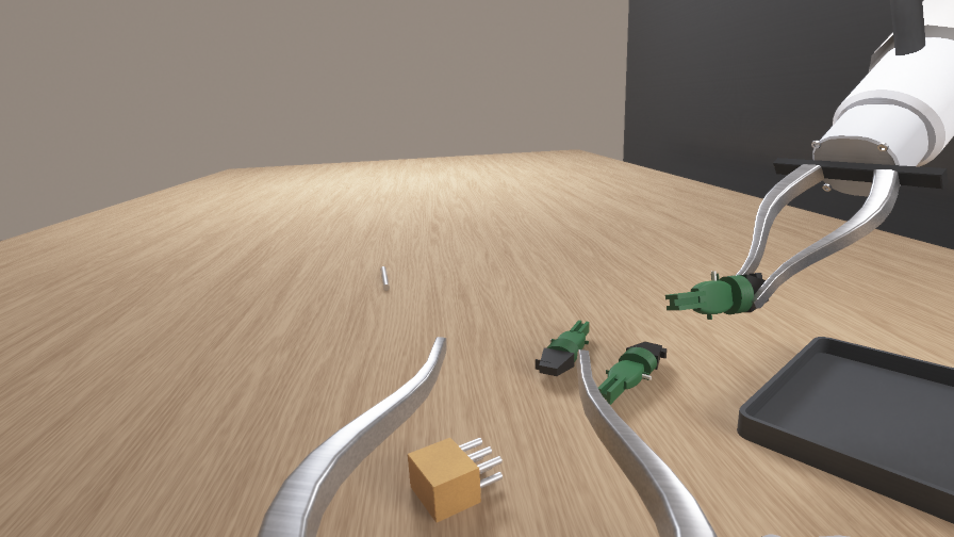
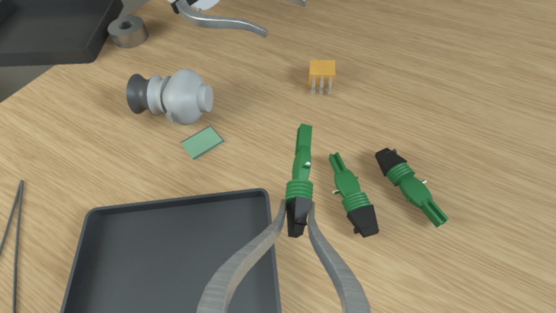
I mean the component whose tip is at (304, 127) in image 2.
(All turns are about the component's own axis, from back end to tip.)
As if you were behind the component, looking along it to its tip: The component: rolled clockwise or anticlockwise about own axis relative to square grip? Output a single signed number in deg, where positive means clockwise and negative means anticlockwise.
+19

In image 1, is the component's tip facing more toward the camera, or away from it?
toward

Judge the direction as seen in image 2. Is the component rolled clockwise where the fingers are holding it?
yes

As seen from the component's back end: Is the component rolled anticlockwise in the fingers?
no
